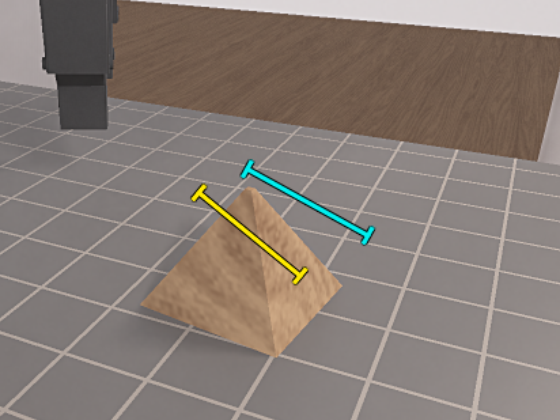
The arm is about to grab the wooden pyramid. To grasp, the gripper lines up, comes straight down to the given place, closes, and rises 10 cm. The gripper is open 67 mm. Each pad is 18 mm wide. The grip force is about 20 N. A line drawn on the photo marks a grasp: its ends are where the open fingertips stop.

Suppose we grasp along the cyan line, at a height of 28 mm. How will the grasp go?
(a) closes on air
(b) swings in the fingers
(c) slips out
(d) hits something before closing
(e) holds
a
